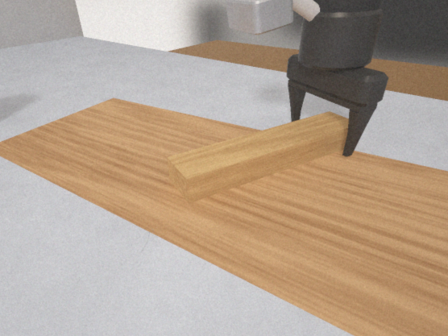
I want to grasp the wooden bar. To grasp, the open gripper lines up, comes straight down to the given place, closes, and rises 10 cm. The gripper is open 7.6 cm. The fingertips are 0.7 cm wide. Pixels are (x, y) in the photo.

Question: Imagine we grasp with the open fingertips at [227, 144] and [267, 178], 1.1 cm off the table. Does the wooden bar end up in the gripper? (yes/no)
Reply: yes
